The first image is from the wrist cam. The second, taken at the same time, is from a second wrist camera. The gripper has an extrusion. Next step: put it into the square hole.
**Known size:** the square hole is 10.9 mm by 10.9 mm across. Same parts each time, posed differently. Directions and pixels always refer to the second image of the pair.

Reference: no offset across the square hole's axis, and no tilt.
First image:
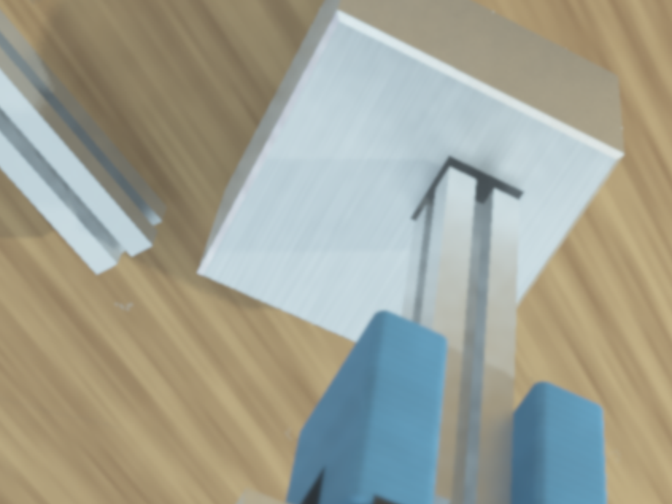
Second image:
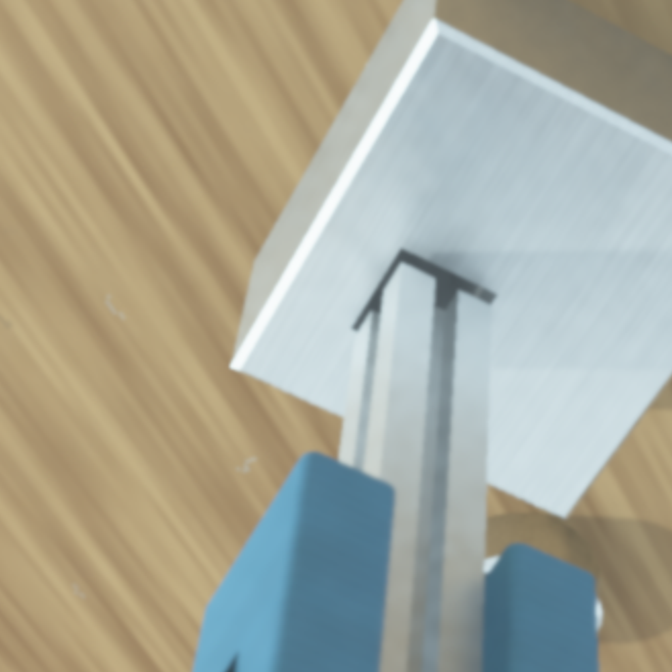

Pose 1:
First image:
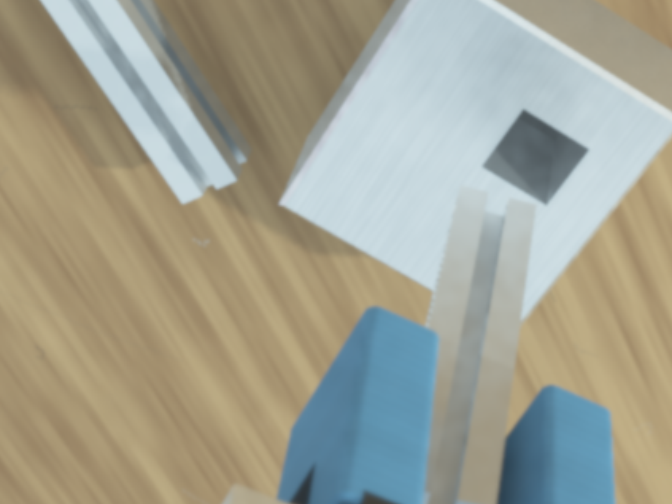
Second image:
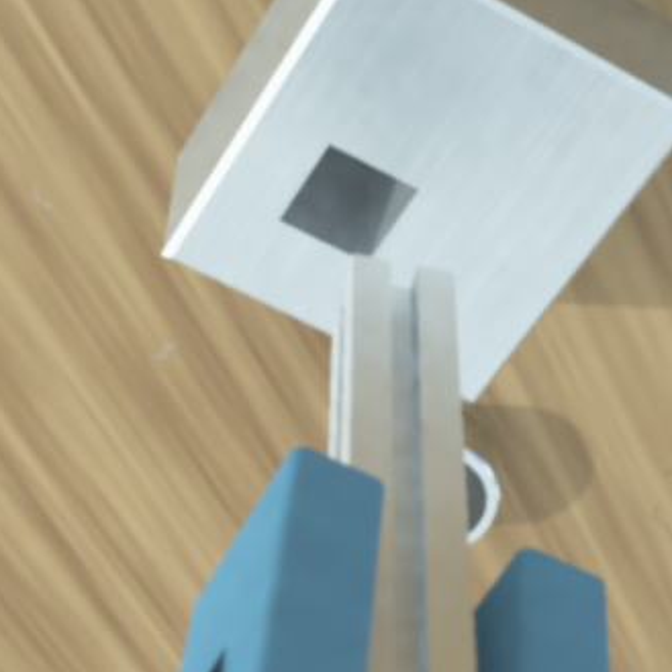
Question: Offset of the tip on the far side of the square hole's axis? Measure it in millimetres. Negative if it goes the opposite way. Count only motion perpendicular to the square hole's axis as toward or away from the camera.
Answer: -0.3
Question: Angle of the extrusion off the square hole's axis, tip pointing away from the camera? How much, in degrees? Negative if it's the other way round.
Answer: 0.0
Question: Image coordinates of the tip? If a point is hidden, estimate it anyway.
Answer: [392, 304]
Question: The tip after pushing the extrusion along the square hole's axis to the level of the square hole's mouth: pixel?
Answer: [391, 202]
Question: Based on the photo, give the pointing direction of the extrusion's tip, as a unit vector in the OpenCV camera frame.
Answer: [-0.04, -0.61, 0.79]

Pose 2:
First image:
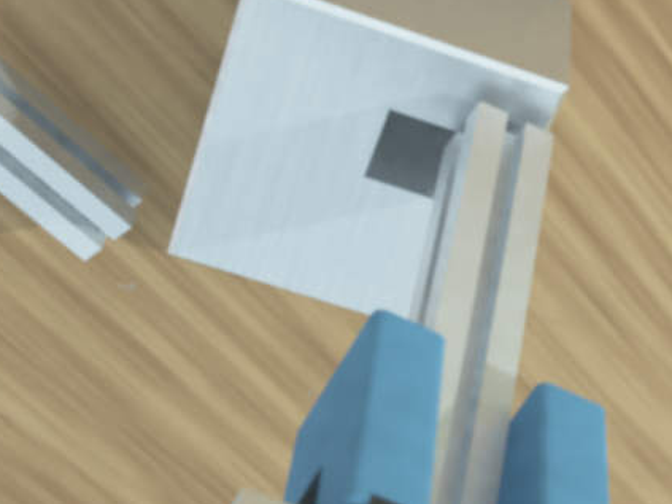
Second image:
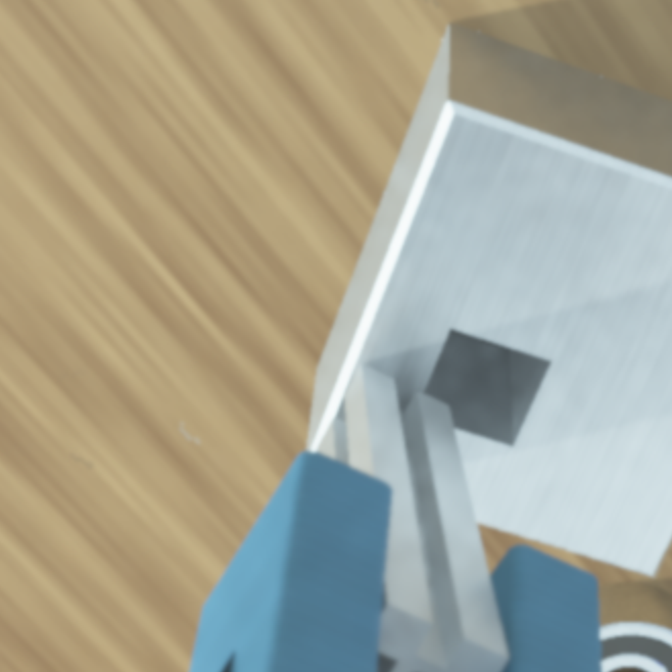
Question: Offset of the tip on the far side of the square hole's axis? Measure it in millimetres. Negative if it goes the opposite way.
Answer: 3.9
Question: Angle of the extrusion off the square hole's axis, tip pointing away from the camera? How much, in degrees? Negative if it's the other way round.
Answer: 12.6
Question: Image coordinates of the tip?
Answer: [382, 426]
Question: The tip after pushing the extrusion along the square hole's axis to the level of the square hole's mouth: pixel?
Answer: [382, 418]
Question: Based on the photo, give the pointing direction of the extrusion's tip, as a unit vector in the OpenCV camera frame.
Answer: [-0.09, -0.32, 0.94]
